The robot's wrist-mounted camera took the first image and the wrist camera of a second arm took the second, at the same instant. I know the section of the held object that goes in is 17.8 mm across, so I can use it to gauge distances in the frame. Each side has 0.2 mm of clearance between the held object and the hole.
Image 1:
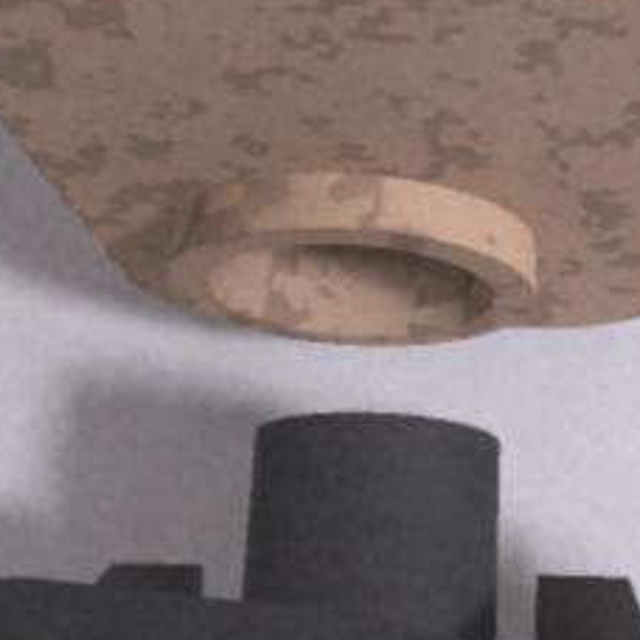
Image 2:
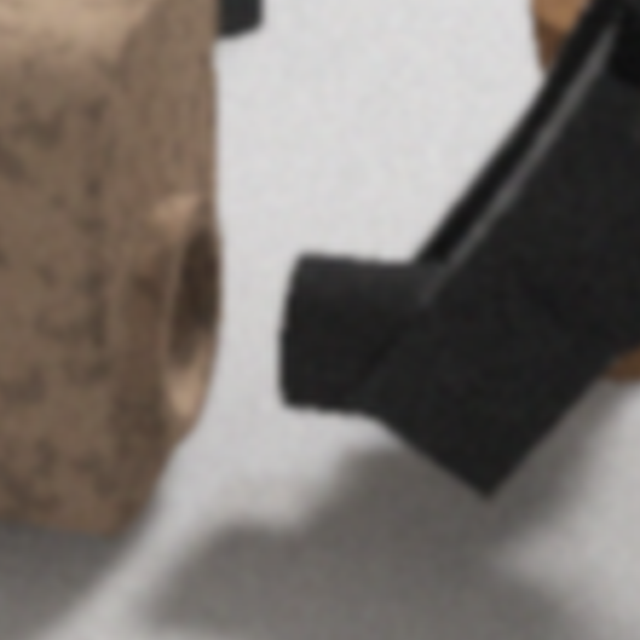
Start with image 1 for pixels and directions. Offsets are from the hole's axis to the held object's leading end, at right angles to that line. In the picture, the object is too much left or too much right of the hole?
Too much right
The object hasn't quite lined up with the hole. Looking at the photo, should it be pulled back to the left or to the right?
It should be pulled back to the left.
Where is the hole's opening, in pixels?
(353, 294)
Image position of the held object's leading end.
(378, 440)
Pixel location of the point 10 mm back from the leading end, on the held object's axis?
(371, 579)
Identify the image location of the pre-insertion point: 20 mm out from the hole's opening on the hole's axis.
(336, 564)
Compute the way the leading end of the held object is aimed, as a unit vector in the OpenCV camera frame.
[0.03, -0.95, 0.32]
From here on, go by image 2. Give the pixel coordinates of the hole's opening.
(194, 321)
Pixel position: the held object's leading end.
(295, 329)
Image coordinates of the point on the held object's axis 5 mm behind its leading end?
(339, 334)
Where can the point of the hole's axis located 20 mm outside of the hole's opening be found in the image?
(372, 341)
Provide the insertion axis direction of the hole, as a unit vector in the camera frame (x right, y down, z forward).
[-0.94, -0.09, 0.34]
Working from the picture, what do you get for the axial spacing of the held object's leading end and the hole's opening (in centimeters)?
1.1 cm
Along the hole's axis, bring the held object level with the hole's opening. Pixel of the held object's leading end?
(200, 318)
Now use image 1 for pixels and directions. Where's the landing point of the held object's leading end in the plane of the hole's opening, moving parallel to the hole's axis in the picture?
(385, 299)
